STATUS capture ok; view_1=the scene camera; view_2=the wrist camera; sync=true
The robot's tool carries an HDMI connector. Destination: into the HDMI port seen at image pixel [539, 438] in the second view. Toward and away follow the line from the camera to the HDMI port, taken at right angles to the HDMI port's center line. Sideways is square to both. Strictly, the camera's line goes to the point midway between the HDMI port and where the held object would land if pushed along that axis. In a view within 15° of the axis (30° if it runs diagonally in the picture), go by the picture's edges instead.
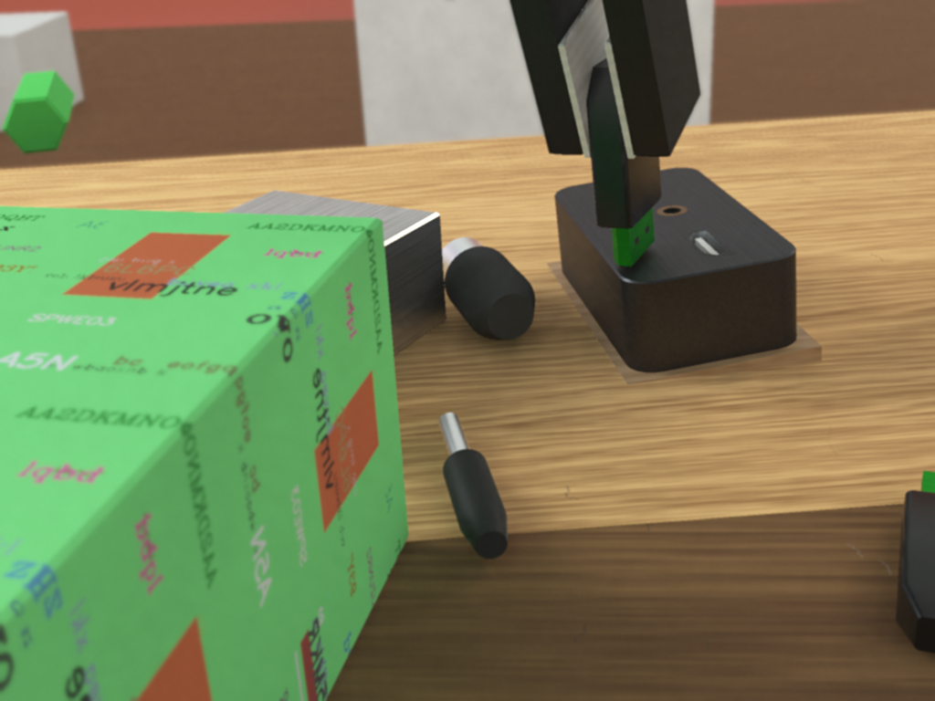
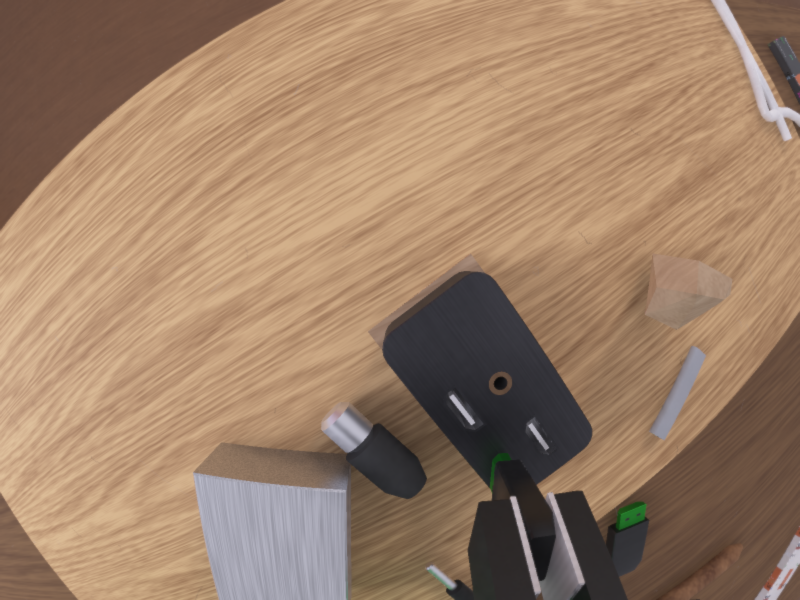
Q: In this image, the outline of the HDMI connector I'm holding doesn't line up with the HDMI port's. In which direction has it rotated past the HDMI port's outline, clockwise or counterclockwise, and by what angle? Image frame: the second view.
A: Clockwise, 37°.

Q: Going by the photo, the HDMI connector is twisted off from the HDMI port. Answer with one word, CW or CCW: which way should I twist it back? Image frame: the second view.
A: CCW

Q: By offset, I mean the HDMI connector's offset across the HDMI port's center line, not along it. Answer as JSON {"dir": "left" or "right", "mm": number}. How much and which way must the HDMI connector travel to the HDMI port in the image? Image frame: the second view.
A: {"dir": "right", "mm": 16}

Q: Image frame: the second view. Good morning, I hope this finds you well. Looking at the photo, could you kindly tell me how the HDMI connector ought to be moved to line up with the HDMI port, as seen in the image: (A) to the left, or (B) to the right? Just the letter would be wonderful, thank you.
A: B

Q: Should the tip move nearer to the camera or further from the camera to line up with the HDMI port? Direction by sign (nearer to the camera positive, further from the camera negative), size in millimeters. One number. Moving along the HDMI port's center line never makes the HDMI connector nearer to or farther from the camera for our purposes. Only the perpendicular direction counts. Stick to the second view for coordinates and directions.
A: 2

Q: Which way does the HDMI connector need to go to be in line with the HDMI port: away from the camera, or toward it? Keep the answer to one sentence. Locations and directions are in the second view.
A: It needs to go toward the camera.
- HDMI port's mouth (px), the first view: (707, 243)
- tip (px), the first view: (633, 253)
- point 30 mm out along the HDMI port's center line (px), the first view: (700, 101)
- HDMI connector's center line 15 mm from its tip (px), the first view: (627, 184)
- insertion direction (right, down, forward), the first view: [0.13, 0.89, 0.43]
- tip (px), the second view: (498, 473)
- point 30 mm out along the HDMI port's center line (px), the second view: (579, 488)
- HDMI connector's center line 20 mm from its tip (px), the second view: (515, 510)
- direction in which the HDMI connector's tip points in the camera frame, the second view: [0.00, -0.08, 1.00]
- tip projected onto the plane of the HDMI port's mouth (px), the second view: (497, 471)
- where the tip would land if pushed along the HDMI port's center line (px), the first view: (633, 258)
